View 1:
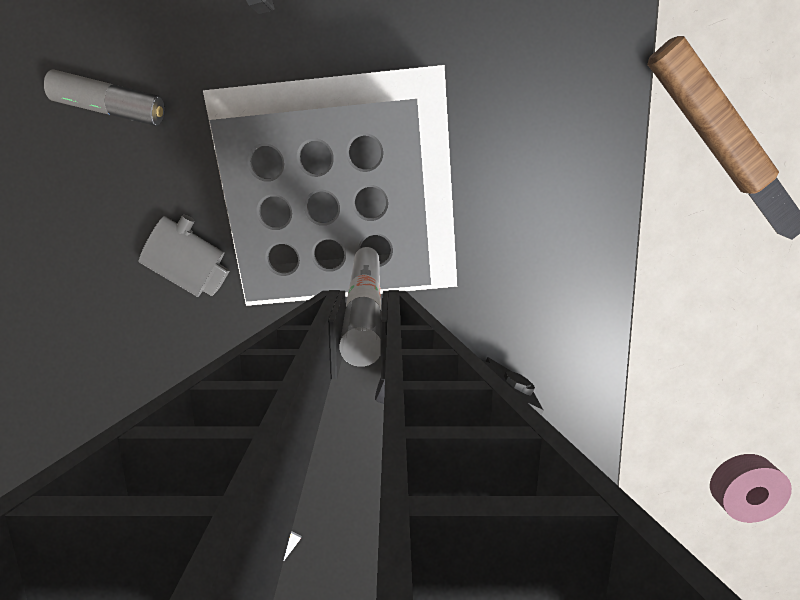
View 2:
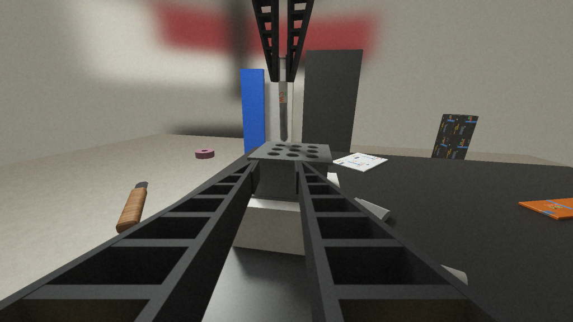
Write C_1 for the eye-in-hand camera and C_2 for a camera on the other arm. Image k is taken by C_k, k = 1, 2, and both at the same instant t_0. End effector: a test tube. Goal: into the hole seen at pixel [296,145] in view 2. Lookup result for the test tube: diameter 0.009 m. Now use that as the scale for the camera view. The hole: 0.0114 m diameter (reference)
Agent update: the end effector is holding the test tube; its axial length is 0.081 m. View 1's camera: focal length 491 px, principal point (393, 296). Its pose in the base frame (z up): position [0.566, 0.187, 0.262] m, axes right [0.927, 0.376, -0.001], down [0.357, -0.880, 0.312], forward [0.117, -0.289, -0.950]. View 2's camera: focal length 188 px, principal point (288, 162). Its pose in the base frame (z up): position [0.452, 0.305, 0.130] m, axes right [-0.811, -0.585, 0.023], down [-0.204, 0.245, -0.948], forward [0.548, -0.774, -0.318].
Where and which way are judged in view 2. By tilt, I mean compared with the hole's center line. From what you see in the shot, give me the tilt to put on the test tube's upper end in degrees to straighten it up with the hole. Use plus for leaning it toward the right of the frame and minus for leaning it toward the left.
2°
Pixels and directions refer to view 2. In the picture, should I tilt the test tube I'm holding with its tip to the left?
Yes
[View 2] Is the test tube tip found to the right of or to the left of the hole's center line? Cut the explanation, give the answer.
left
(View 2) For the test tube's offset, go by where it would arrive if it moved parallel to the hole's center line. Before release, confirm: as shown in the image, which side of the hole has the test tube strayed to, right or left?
Left
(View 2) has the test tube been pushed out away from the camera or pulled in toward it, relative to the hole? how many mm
pushed out away from the camera, 3 mm
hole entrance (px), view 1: (328, 254)
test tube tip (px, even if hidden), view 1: (366, 256)
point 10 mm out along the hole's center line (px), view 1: (325, 261)
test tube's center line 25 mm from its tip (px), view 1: (365, 275)
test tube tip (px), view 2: (284, 141)
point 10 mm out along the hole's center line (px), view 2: (297, 136)
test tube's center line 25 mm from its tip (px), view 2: (283, 118)
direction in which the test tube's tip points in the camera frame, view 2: [0.01, 0.95, 0.31]
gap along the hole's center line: 0.003 m
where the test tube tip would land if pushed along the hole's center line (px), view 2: (283, 145)
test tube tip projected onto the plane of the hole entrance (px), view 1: (367, 254)
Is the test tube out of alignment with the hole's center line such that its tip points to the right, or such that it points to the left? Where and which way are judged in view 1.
left
